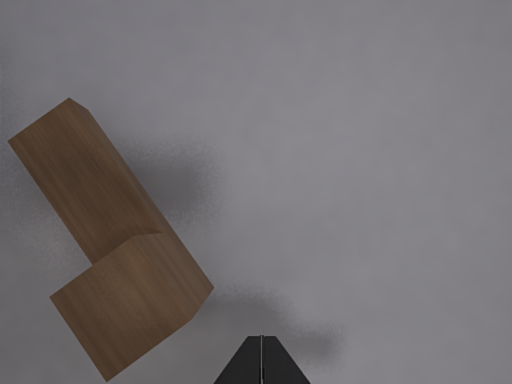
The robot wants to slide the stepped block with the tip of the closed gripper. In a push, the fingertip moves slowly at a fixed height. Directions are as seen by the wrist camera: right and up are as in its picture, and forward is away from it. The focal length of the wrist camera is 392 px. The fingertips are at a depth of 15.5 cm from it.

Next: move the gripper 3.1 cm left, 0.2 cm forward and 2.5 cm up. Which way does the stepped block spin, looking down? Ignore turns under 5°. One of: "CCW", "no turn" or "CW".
no turn

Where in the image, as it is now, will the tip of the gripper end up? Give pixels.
(185, 285)
